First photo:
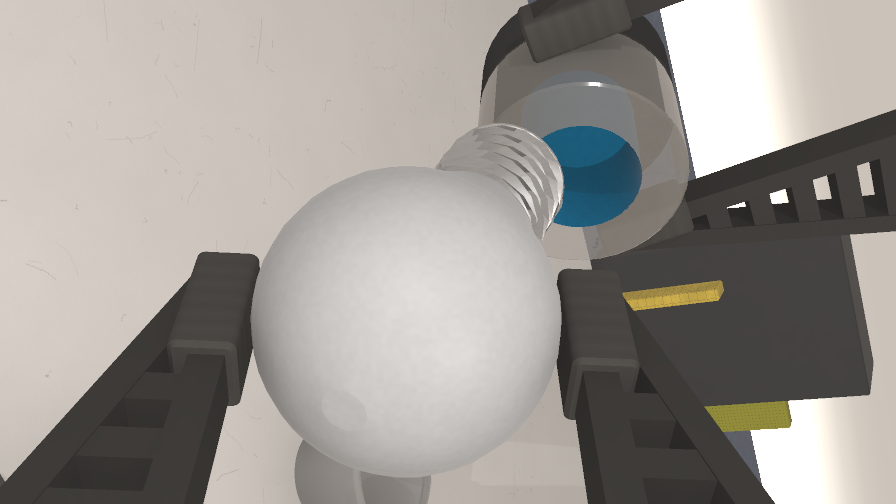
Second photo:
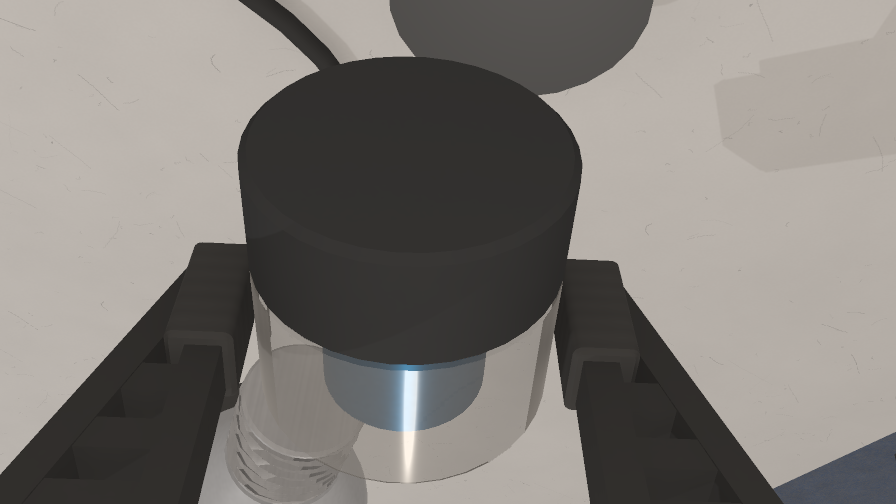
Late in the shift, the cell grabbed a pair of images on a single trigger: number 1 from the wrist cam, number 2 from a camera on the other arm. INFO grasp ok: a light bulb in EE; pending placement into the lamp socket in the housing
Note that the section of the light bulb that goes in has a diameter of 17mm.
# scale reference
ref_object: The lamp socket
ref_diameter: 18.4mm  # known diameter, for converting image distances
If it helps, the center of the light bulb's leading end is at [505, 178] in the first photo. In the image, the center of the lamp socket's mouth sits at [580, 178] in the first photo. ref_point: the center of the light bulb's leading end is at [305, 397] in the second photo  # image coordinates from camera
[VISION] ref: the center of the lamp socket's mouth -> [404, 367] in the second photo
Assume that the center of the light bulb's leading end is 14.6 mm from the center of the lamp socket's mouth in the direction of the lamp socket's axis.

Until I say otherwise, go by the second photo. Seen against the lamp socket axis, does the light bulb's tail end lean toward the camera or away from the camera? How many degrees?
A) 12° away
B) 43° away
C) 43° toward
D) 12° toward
A
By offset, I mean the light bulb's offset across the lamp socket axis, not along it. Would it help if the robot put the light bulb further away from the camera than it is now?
No
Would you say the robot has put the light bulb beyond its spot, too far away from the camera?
Yes
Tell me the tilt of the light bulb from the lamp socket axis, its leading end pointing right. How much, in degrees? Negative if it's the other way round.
12
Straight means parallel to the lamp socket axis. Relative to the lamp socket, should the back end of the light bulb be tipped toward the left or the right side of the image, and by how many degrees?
Toward the right side, 12 degrees
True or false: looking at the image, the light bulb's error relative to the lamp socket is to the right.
False
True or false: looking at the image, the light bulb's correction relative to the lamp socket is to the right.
True
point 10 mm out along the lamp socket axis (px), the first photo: [582, 217]
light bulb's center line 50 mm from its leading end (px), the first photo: [355, 394]
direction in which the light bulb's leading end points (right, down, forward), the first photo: [0.33, -0.46, 0.82]
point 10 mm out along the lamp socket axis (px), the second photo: [402, 421]
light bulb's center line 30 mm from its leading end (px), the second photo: [272, 487]
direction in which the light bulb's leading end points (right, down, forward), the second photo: [0.28, -0.57, -0.77]
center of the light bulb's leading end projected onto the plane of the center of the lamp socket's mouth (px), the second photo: [299, 319]
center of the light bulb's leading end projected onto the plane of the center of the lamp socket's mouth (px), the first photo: [508, 122]
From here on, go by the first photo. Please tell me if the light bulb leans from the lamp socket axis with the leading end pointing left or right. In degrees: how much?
right, 14°
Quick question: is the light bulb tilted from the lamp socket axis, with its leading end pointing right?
yes
